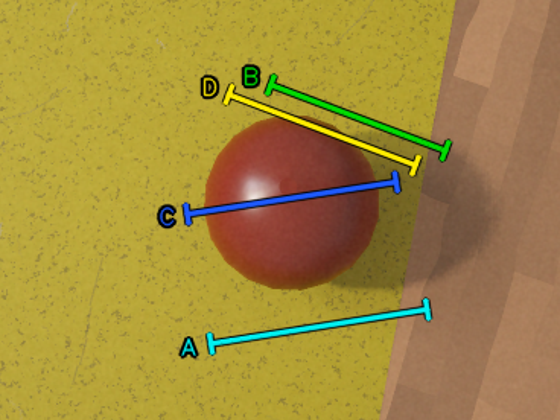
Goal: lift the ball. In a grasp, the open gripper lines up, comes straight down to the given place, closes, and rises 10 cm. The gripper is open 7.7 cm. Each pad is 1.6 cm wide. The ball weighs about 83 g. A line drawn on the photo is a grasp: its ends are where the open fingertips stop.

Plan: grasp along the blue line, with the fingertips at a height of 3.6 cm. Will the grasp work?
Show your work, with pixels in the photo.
Open fingertips: (187, 214) and (396, 182)
Way in: clear.
The fingers overlap it by 2.8 cm from their tips.
Width at the pads: 6.3 cm
Once gripped, the pads press on it about 10° from head-on.
Weight: about 83 g
Center of mass: (291, 202), 0.1 cm horizontally from the middle of where it's gripped
The pads can hold that.
Answer: Yes
